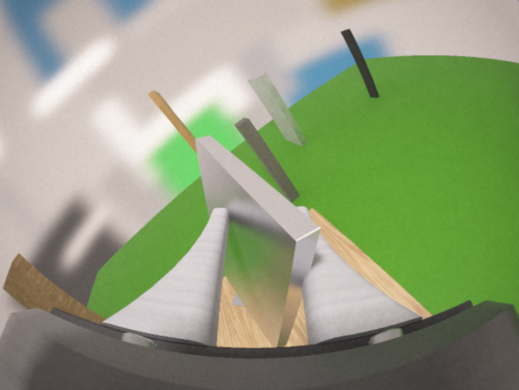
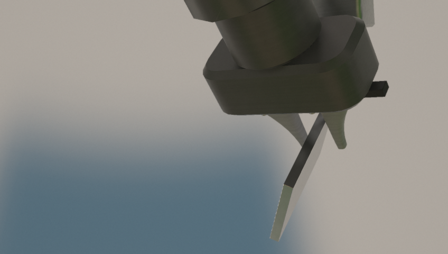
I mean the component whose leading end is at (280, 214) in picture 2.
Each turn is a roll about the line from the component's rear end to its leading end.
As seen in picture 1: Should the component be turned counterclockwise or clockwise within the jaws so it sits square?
Clockwise
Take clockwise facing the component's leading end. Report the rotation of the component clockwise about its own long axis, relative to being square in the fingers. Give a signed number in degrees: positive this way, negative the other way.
31
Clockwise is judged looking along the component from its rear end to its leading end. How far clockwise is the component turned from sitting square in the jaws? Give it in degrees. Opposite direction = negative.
-31
